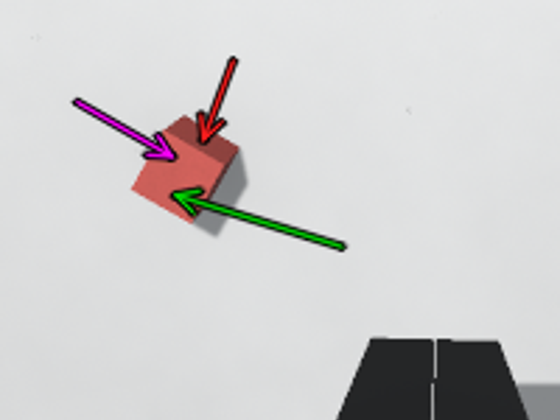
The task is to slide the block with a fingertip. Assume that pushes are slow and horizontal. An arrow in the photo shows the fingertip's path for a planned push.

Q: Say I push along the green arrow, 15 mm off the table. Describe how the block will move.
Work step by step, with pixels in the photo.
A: The push goes from (342, 246) to (175, 195).
In the photo, it goes mostly left.
The center of mass is at (187, 167).
The push's line passes below the center of mass.
Pushing left, below the center of mass, turns it clockwise.
Answer: It slides, and turns clockwise by about 60° (seen from above).
